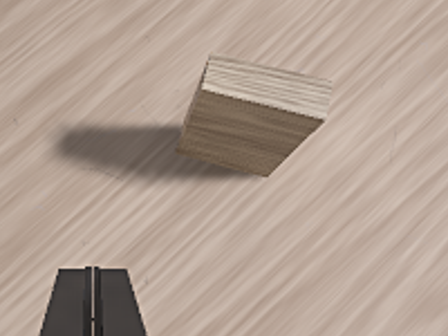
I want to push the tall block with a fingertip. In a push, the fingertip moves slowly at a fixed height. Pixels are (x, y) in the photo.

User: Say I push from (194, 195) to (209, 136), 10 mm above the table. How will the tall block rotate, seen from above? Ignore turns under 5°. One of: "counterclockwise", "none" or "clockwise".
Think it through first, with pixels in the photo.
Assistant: In the photo, it goes mostly up.
The center of mass is at (242, 122). Projected to the push's height, it's at (228, 144).
The push's line passes left of the center of mass.
Pushing up, left of the center of mass, turns it clockwise.
Answer: clockwise
